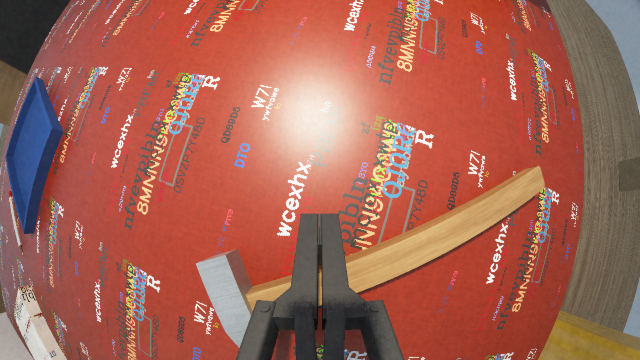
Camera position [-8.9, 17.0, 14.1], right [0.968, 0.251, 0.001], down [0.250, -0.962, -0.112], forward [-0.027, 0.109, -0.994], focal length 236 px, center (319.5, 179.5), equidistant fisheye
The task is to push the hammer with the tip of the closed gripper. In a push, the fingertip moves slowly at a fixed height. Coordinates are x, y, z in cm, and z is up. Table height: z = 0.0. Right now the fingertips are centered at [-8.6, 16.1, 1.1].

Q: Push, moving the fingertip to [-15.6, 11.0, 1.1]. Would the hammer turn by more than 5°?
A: Yes
